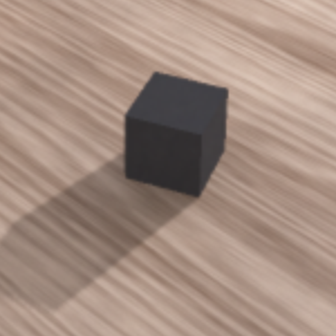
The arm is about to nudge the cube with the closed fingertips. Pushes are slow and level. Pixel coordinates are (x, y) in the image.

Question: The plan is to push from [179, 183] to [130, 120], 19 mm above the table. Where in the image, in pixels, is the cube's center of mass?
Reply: [176, 133]

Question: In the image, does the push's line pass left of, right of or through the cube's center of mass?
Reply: Left of it

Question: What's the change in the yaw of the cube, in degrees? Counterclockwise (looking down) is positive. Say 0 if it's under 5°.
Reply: -30
